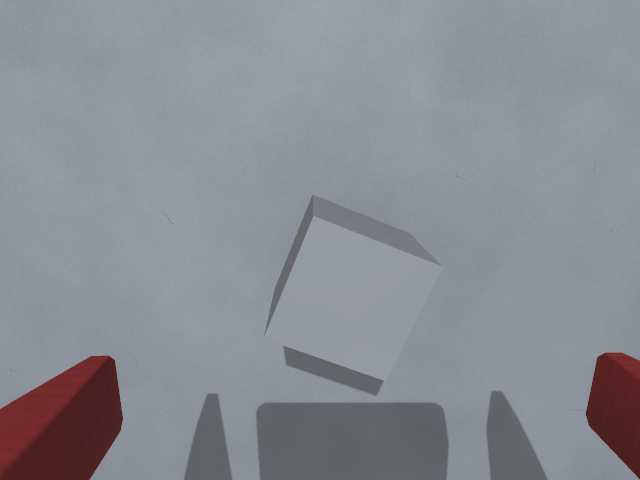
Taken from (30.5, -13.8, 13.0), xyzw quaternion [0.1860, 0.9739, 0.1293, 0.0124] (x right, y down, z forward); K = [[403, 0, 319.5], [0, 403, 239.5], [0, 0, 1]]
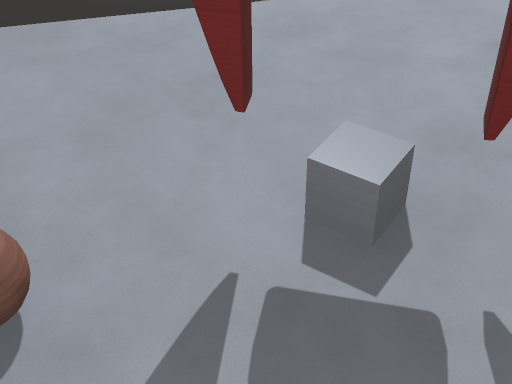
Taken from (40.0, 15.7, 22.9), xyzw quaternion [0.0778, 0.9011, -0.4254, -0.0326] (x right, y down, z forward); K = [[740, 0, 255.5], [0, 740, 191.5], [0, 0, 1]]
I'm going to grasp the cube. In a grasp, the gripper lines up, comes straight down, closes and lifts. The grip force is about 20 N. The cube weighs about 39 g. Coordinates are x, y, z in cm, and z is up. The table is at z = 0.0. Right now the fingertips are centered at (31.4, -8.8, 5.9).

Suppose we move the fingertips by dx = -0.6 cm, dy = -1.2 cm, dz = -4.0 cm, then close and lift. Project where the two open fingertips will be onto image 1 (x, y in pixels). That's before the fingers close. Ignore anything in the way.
(182, 265) and (512, 265)

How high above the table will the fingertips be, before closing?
1.8 cm

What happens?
It's held firmly, and lifts cleanly.
